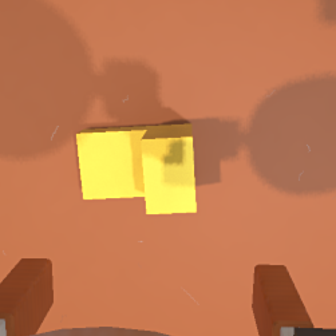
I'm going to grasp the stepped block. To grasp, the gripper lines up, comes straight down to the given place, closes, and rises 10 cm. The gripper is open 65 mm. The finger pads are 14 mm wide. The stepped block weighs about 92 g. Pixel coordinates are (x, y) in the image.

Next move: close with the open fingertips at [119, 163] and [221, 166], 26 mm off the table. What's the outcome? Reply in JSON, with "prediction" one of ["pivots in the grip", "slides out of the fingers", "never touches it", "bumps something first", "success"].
{"prediction": "success"}
